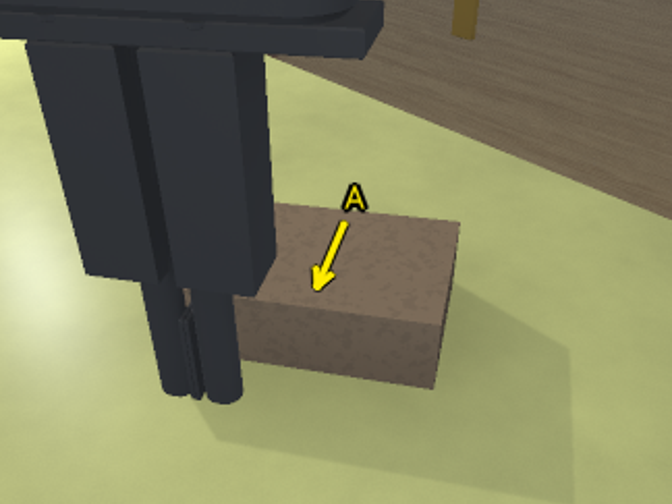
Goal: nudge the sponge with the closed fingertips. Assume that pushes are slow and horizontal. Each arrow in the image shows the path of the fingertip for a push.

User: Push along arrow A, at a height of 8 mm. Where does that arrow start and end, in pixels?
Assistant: From (344, 223) to (317, 286)

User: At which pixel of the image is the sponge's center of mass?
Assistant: (313, 283)

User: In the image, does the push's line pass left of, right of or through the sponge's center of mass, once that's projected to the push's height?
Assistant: Through it

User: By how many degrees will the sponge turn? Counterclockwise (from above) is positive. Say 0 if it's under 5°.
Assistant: 0
